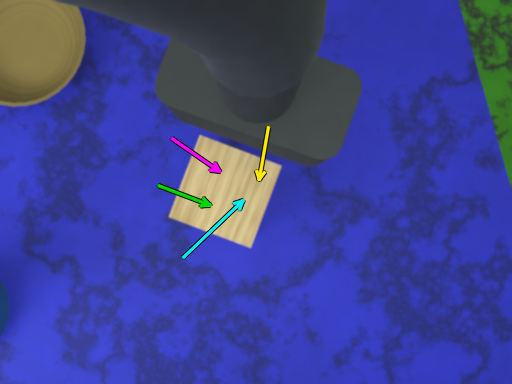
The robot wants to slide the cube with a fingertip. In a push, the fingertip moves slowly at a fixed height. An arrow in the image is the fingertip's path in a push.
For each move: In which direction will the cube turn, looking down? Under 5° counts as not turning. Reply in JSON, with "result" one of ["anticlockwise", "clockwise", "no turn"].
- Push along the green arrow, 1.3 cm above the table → {"result": "anticlockwise"}
